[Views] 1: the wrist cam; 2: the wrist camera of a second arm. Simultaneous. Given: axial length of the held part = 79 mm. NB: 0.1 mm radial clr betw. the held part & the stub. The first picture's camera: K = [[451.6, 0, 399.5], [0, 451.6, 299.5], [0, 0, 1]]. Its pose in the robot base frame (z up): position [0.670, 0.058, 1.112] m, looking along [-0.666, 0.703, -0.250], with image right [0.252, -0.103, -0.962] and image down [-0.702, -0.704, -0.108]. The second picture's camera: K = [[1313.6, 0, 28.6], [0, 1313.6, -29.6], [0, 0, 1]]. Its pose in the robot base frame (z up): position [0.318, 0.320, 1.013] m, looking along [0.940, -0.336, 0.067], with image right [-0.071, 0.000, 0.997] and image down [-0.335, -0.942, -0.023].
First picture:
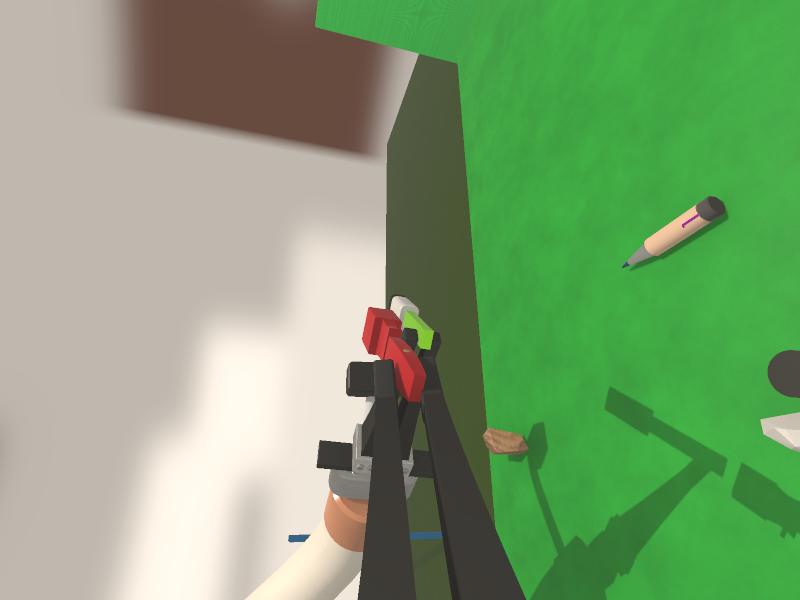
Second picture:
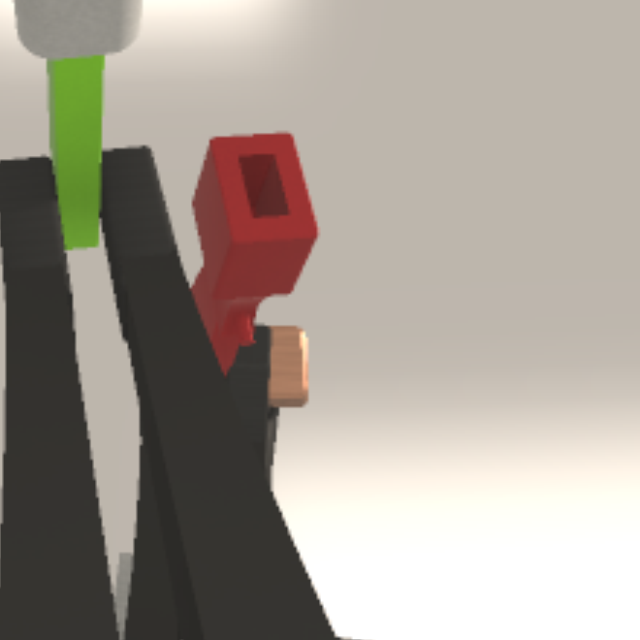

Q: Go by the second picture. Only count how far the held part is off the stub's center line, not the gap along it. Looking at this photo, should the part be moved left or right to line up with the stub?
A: It should be moved left.

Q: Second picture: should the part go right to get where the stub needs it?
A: no

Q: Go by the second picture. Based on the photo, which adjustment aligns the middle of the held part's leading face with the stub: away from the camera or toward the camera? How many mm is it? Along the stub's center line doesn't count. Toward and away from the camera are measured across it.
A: 13.8 mm toward

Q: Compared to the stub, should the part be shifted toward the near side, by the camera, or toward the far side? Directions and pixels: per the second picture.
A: Toward the near side, 13.8 mm.

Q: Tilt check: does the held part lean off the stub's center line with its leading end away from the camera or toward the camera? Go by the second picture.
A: Away

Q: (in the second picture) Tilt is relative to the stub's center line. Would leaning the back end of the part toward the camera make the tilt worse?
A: Yes

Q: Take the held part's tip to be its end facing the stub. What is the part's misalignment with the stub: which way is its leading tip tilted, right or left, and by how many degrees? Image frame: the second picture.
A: Right, 4 degrees

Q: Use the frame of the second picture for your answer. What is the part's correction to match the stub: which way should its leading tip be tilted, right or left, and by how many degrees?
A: Left, 4 degrees

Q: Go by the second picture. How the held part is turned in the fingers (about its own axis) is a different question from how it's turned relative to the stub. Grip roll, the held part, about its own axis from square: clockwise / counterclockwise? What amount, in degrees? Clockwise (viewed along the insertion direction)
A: 15° clockwise
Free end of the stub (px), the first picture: (427, 339)
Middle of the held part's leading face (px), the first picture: (377, 325)
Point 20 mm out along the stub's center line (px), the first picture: (435, 349)
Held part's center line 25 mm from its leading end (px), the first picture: (387, 340)
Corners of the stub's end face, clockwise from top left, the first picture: (424, 329), (433, 331), (430, 349), (420, 348)
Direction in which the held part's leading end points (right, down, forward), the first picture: [-0.23, -0.24, 0.94]
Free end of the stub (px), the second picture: (74, 214)
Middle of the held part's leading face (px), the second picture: (263, 185)
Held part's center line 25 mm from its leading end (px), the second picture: (236, 258)
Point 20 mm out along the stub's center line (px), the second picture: (75, 266)
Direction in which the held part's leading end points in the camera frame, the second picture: [0.05, -0.63, -0.77]
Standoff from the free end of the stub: 8.6 mm
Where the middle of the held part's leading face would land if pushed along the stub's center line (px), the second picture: (270, 160)
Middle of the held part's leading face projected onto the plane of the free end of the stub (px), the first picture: (375, 322)

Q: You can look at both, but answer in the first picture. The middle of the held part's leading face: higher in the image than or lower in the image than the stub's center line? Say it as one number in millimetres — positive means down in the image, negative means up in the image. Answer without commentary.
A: -11.1

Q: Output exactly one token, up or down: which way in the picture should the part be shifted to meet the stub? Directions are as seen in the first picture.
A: down
